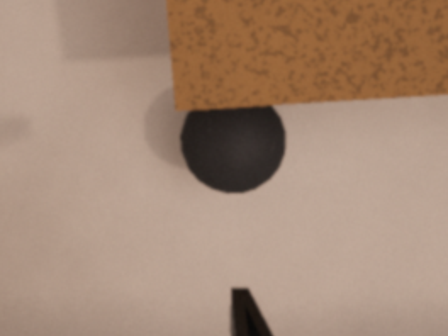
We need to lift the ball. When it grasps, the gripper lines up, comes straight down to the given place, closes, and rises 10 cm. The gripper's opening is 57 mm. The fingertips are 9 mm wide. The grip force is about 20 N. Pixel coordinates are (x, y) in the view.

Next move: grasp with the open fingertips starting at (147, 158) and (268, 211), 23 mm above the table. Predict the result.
It slips out as the fingers close.
